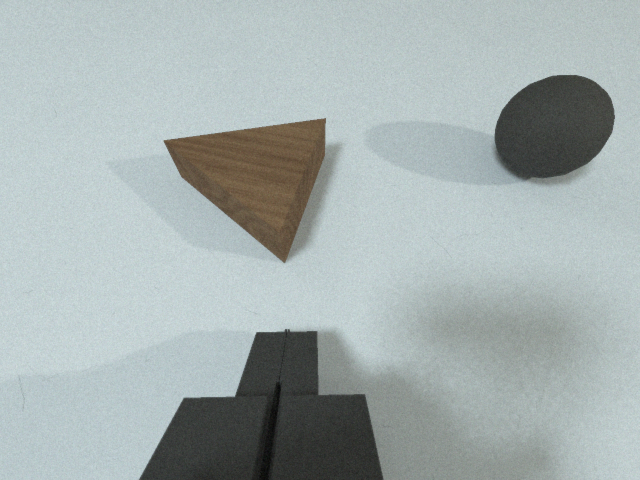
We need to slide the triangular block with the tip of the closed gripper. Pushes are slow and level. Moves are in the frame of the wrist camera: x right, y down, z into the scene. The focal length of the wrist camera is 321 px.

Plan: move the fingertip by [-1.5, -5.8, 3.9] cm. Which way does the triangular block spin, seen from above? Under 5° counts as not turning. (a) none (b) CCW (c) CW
b
